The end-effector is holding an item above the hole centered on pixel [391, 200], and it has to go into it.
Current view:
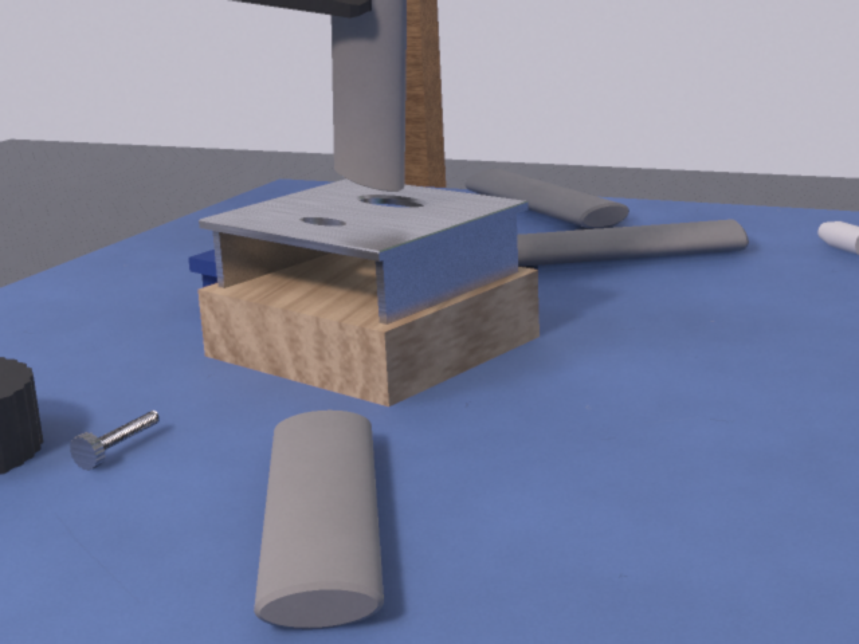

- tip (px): (368, 180)
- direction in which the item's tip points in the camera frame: [-0.02, 0.83, 0.56]
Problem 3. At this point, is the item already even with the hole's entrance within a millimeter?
no
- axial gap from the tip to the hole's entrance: 9.7 mm
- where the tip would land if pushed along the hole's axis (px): (370, 210)
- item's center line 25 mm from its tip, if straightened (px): (363, 100)
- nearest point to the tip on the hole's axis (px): (389, 171)
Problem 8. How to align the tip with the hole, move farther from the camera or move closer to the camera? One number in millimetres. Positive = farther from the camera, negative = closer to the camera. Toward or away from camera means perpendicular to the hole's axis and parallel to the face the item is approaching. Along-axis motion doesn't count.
11.5
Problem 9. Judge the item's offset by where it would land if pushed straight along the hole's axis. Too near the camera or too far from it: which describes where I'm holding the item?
Too near the camera.
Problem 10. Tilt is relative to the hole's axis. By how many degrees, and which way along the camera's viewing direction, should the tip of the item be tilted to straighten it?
16.5° toward the camera
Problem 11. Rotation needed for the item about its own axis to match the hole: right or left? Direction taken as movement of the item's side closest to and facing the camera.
left
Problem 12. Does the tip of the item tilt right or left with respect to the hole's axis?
left
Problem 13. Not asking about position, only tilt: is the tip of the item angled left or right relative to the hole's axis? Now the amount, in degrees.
3.2° left
